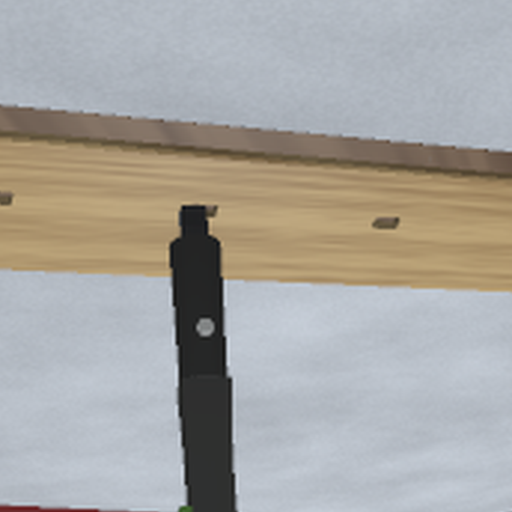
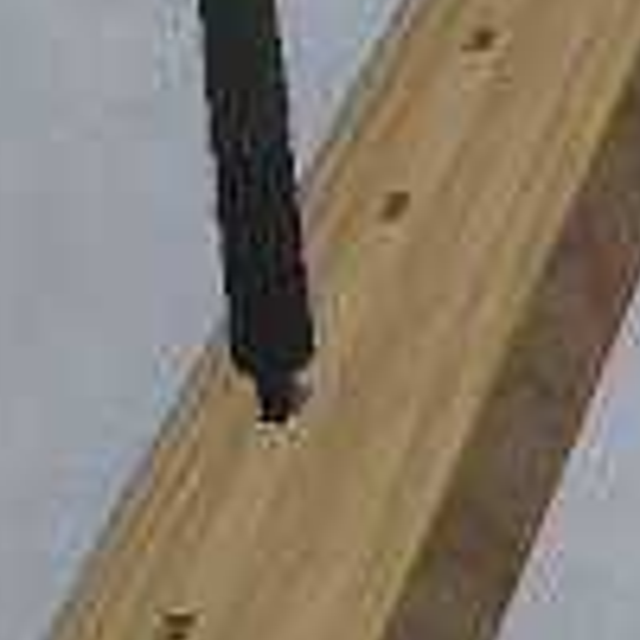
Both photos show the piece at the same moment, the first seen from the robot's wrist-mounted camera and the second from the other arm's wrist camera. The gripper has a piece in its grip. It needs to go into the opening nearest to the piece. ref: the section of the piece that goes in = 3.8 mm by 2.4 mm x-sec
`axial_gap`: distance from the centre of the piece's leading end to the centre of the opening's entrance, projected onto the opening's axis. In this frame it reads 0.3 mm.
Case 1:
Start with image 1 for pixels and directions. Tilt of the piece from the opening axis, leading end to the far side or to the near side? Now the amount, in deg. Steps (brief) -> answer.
If it were straight, the piece would be seen about 50° from end-on
It's seen about 58° from end-on
Its rear end leans 58 - 50 = 8° to the far side, so its leading end points to the near side
=> near side, 8°
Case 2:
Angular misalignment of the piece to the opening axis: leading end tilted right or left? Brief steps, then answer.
Leading end at x=192, y=209
30 mm back along its center line: x=205, y=411
If it were straight, that would be at x=211, y=395
The difference has a component of 7.9 px left
At about 8.1 px/mm, that's 7.9 / 8.1 = 1.0 mm
Its rear end leans asin(1.0 / 30) = 2° that way, so its leading end points right
=> right
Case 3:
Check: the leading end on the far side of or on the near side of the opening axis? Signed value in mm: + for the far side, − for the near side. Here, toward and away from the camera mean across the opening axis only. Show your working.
Image 1: leading end at x=192, y=209, opening at x=202, y=211
Image 2: leading end at x=279, y=410, opening at x=292, y=401
Let g be the gap along the axis, d the offset away from image 1's camera, and s the offset to the right in image 1
s ≈ -1.4 mm
In image 1 it looks -0.4 mm out along the axis: 0.77 g + 0.64 d = -0.4
In image 2 it looks -1.3 mm across the axis (right is positive): 0.97 d + 0.23 s = -1.3
Solving: g = 0.3 mm, d = -1.0 mm
=> -1.0
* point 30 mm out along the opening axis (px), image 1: x=223, y=396
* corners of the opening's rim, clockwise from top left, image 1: x=190, y=204, x=218, y=205, x=214, y=218, x=186, y=216
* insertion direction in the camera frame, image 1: [-0.14, -0.72, 0.68]
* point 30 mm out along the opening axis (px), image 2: x=208, y=78
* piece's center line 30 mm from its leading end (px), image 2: x=245, y=87
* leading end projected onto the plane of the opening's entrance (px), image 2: x=279, y=413
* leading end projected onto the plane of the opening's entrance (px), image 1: x=192, y=207
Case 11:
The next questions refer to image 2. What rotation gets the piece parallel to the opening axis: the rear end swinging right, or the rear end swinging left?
left
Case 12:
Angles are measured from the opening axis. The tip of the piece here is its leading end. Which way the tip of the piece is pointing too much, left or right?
It points too much to the left.
